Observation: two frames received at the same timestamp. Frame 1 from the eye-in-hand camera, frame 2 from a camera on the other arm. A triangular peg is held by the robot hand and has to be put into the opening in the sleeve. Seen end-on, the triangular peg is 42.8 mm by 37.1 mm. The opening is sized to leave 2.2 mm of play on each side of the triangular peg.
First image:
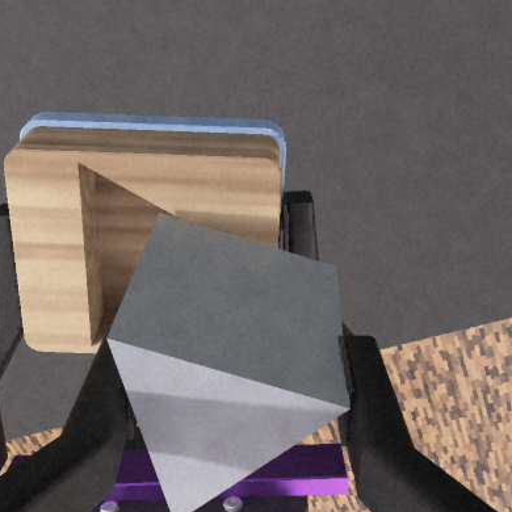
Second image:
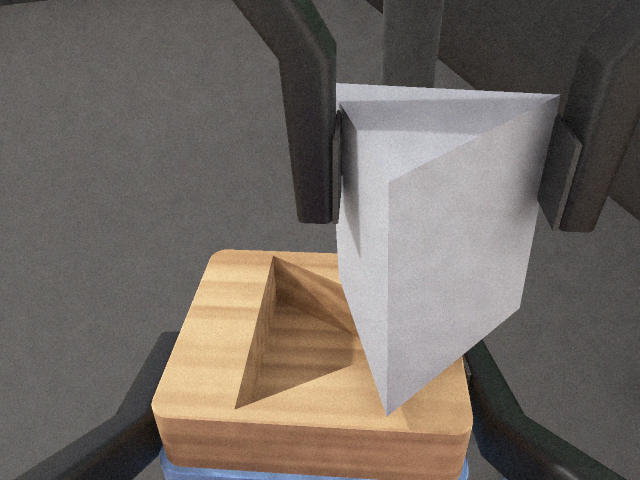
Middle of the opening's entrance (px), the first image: (145, 262)
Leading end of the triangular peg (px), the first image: (233, 283)
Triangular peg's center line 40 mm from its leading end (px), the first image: (215, 393)
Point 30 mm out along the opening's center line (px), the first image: (124, 335)
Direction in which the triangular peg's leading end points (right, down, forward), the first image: [0.06, -0.42, 0.91]
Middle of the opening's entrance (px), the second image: (319, 322)
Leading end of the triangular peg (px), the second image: (413, 327)
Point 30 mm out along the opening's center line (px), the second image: (316, 213)
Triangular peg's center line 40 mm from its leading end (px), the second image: (421, 163)
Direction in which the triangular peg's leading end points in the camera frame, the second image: [0.07, 0.82, 0.57]
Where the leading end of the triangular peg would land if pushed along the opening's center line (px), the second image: (412, 337)
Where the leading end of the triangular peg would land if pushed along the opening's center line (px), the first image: (233, 276)
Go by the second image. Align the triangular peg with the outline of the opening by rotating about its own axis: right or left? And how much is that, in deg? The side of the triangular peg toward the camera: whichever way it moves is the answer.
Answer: Left, 14.9 degrees
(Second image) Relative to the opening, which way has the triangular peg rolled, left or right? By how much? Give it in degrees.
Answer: Right, 14.9 degrees
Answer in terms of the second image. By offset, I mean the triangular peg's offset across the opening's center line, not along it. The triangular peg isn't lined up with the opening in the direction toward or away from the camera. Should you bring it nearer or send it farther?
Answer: Farther
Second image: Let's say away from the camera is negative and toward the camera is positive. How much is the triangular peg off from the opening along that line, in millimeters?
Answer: +2.7 mm
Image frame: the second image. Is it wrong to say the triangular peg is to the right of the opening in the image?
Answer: No
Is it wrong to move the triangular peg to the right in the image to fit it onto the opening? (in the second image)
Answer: Yes
